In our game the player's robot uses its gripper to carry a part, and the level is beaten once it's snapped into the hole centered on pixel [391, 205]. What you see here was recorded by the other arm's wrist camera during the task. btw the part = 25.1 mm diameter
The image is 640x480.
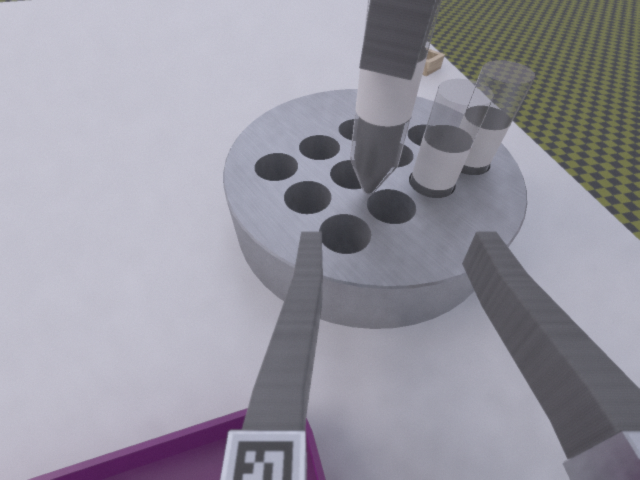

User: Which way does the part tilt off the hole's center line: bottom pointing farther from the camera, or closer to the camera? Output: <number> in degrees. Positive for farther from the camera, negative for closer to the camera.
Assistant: 1
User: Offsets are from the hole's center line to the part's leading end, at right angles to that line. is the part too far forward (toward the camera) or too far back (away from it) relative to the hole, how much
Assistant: too far back, 5.4 mm
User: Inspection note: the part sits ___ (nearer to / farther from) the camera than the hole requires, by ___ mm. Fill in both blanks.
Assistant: Farther from, 5.4 mm
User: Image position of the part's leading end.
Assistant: [368, 191]
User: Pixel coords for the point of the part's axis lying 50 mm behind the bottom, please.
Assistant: [383, 109]
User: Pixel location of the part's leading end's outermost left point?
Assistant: [363, 190]
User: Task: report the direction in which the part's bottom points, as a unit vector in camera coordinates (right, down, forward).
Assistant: [0.00, 0.60, 0.80]
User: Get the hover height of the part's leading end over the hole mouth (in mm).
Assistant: 2.8 mm
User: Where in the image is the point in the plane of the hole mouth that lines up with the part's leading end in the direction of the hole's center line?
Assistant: [367, 194]
